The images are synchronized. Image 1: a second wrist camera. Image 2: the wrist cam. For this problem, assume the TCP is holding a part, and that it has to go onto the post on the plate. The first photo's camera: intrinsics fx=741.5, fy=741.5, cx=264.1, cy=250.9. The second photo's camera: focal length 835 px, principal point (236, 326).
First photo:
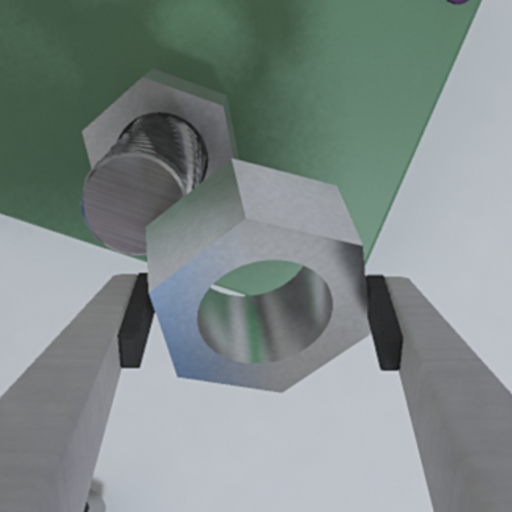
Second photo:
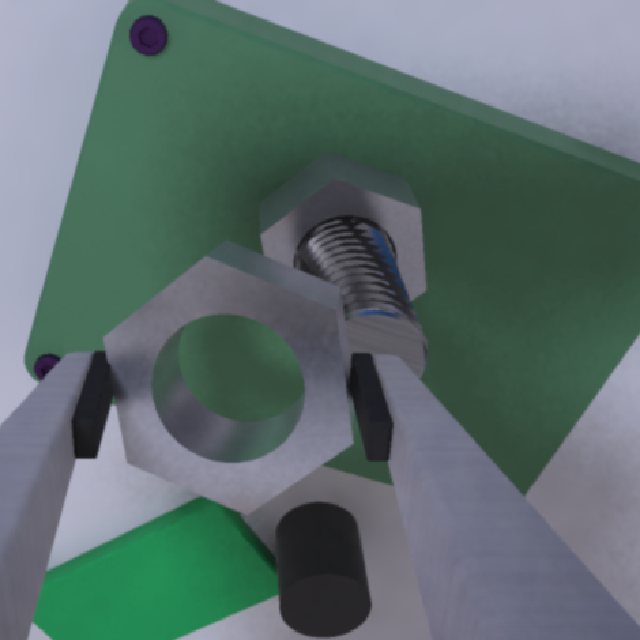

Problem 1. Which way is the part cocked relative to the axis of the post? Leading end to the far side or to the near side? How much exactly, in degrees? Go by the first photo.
14 deg to the near side

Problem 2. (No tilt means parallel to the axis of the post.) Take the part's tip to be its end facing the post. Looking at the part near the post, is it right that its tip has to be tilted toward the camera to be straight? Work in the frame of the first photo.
No

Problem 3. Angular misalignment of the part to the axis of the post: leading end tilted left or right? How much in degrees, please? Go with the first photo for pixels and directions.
14 deg left

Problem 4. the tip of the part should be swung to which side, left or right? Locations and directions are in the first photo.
right
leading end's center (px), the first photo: (250, 248)
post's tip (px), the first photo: (134, 206)
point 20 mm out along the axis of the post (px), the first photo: (106, 254)
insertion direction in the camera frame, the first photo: [0.00, -0.34, 0.94]
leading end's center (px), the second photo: (245, 357)
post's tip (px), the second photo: (369, 361)
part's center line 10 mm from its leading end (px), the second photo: (232, 380)
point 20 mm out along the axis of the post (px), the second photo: (393, 458)
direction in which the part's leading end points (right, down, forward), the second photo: [0.15, -0.23, 0.96]
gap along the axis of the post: 0.0058 m
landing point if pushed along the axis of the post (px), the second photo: (244, 333)
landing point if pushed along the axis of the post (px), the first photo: (251, 235)
